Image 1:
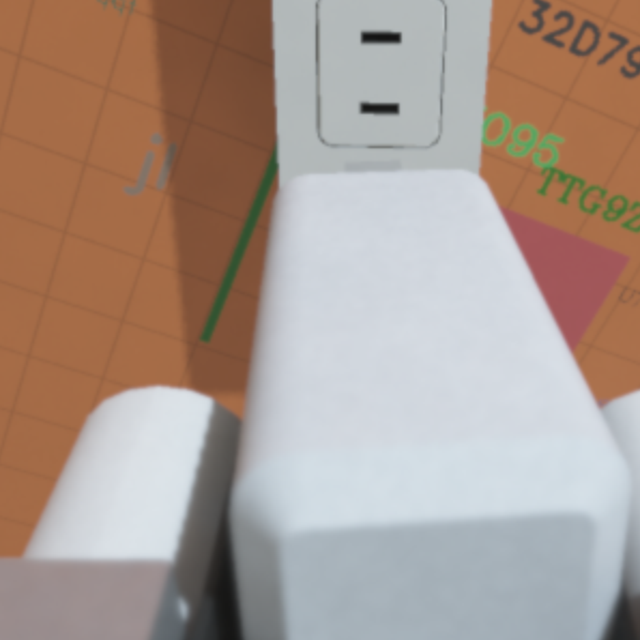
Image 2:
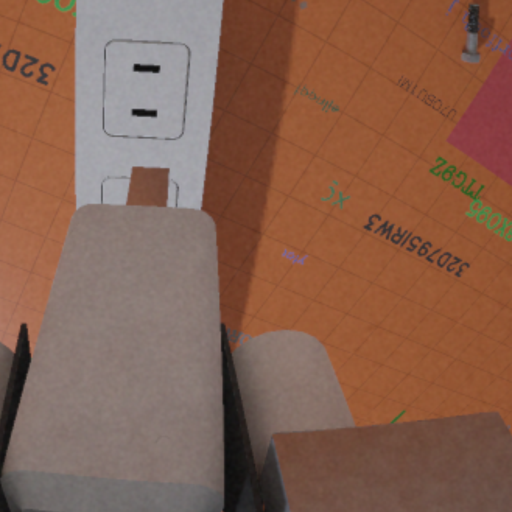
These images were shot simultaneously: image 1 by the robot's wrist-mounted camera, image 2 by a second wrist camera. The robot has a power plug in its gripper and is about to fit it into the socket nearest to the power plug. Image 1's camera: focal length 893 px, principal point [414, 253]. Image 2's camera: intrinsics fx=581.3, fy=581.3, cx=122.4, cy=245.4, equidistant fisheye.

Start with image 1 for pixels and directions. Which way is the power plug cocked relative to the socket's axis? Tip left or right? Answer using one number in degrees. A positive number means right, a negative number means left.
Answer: -3
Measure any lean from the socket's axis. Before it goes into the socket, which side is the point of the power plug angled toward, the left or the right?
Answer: It's angled toward the left.
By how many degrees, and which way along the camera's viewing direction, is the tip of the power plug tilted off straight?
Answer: 3° away from the camera
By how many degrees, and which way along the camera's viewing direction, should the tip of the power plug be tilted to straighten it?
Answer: 3° toward the camera
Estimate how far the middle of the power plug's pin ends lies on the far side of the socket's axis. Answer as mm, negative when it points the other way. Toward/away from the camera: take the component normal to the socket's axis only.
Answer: -0.1
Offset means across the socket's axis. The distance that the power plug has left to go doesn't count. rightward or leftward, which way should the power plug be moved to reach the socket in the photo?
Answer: rightward
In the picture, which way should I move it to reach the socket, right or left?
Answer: right
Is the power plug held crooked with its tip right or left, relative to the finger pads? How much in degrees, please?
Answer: left, 5 degrees
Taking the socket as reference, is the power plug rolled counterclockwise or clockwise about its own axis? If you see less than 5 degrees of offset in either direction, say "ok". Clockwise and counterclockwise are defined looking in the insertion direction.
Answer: ok
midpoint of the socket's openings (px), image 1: [380, 73]
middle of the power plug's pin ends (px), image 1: [373, 218]
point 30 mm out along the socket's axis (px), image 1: [382, 132]
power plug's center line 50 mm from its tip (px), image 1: [413, 499]
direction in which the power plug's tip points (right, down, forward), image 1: [-0.09, -0.41, 0.91]
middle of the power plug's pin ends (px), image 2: [150, 201]
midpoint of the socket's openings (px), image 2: [145, 91]
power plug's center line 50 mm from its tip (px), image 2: [123, 446]
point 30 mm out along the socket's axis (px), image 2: [143, 135]
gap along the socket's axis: 59.2 mm
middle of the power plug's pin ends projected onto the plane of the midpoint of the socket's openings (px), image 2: [151, 91]
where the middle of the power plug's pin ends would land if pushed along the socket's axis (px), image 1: [371, 73]
